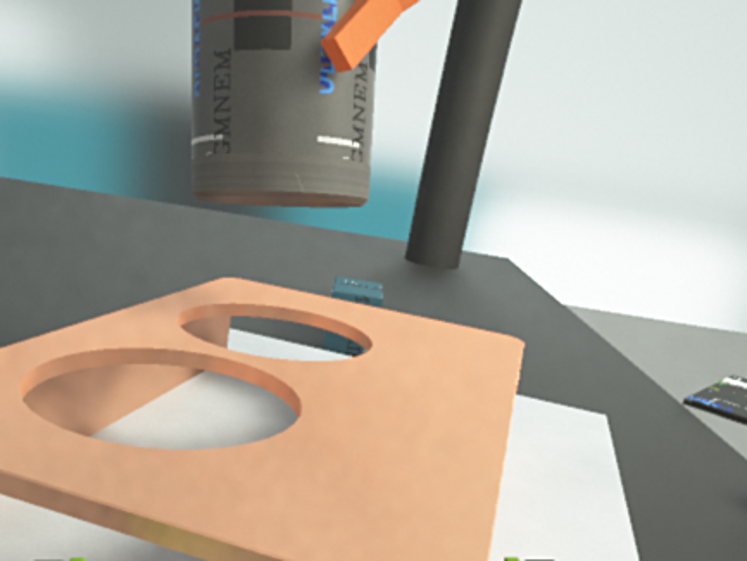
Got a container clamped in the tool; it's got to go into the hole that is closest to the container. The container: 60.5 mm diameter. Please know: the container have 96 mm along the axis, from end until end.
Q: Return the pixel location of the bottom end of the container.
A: (281, 202)

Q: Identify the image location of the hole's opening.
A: (276, 328)

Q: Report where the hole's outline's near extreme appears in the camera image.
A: (273, 357)

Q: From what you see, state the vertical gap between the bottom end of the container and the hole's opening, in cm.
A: 4.13 cm

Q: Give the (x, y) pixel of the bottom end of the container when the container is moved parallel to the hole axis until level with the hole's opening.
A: (266, 319)

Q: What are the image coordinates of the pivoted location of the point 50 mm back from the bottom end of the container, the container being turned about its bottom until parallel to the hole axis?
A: (300, 41)

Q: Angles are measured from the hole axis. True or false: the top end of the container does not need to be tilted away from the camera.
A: True

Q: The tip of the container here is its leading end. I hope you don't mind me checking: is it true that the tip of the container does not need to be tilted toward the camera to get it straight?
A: Yes

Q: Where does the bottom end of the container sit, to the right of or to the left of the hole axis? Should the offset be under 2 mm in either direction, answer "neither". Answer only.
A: left

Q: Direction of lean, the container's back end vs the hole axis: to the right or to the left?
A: left

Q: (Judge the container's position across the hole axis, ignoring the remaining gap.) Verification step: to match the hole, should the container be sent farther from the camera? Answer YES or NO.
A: NO

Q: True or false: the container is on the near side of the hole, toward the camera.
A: False
